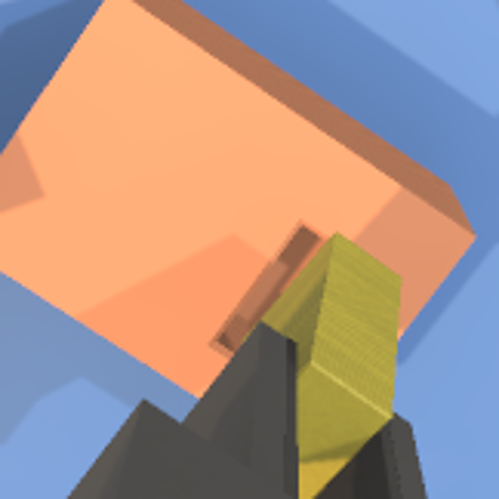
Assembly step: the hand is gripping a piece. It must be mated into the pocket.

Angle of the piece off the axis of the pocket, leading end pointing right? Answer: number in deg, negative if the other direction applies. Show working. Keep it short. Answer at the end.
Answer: Leading end at x=320, y=308
20 mm back along its center line: x=300, y=410
If it were straight, that would be at x=325, y=385
The difference has a component of 26.0 px left
At about 9.72 px/mm, that's 26.0 / 9.72 = 2.7 mm
Its tail end leans asin(2.7 / 20) = 8° that way, so its leading end points right
So: 8
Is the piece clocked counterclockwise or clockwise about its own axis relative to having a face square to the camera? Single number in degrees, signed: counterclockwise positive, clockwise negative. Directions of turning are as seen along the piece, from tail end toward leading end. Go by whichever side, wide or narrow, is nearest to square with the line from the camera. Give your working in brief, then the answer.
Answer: Across its leading end, its midline runs from x=288, y=285 to x=352, y=330
Square to the camera, that would run from x=281, y=299 to x=360, y=316
So it's rolled about 26° clockwise
So: -26
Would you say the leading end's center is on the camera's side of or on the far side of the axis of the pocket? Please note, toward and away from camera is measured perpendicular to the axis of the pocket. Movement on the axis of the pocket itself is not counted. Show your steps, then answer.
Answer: Leading end at x=320, y=308, pocket at x=290, y=307
Gap along the axis ≈ 13.7 mm
Pushed straight in, it lands at x=318, y=267
Its miss has a component of 39.1 px towards the camera
Scale that way ≈ 7.08 px/mm
Offset = 39.1 / 7.08 = 5.5 mm
So: Camera's side
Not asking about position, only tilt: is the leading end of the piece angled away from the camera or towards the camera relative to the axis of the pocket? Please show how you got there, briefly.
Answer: Leading end at x=320, y=308
20 mm back along its center line: x=300, y=410
If it were straight, that would be at x=325, y=385
The difference has a component of 26.2 px away from the camera
At about 9.03 px/mm, that's 26.2 / 9.03 = 2.9 mm
Its tail end leans asin(2.9 / 20) = 8° that way, so its leading end points towards the camera
So: Towards
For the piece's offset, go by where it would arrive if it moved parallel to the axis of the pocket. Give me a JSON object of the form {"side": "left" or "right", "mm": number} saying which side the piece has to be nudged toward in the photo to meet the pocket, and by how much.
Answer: {"side": "left", "mm": 3.8}
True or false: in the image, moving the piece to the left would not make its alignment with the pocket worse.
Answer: True
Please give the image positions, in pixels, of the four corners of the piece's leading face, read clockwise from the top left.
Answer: x=336, y=229, x=401, y=276, x=306, y=382, x=243, y=338
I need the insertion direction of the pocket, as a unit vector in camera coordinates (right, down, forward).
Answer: [0.00, -0.18, 0.98]
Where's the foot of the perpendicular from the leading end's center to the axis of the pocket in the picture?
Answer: x=290, y=351
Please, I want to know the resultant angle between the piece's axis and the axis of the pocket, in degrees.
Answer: 11°
